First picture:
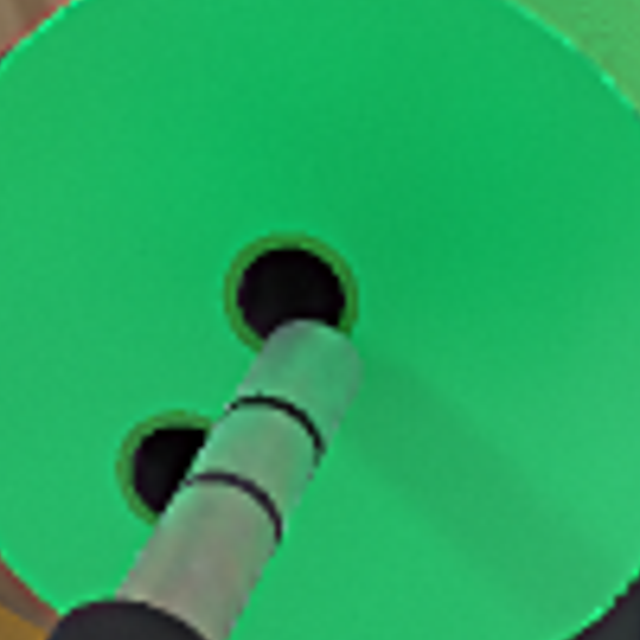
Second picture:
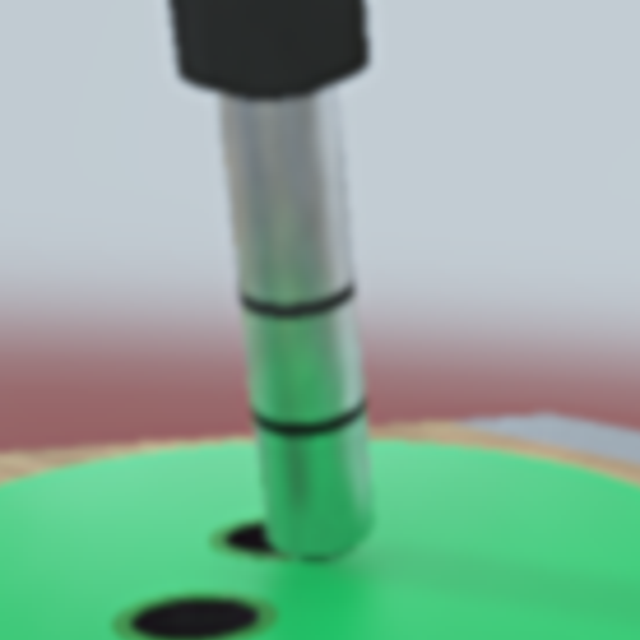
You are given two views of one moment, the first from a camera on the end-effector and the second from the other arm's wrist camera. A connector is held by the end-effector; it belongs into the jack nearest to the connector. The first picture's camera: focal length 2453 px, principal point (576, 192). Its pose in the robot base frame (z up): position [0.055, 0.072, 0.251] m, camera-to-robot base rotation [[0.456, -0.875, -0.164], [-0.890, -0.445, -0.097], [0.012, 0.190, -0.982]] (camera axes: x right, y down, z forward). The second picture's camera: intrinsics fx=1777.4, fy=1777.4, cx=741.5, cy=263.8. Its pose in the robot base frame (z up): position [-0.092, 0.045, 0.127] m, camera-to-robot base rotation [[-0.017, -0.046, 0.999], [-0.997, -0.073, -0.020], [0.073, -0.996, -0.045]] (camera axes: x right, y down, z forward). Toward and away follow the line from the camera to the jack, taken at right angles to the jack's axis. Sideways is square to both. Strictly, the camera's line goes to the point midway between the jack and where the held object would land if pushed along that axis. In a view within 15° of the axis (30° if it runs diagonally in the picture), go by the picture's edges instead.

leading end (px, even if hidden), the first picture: (317, 356)
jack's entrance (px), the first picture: (290, 298)
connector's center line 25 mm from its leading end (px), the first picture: (173, 614)
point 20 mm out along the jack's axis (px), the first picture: (223, 419)
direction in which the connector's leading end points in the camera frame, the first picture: [0.22, -0.49, 0.84]
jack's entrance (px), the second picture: (280, 537)
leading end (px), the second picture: (322, 540)
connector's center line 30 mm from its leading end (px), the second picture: (274, 63)
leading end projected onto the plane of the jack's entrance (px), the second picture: (322, 552)
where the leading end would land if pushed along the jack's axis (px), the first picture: (319, 352)

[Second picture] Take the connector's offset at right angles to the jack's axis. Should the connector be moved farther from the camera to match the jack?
Yes

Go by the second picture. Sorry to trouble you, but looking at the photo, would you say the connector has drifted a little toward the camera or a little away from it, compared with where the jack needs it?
toward

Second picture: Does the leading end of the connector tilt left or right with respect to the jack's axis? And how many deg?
right, 5°

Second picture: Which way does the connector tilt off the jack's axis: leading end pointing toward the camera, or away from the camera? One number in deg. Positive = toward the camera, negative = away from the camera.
-15

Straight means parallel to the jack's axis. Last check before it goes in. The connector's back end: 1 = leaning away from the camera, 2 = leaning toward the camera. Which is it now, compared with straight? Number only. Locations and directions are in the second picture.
2

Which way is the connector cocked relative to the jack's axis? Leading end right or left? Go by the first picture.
right

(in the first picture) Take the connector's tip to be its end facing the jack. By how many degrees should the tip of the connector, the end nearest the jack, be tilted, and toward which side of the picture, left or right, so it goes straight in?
2° to the left
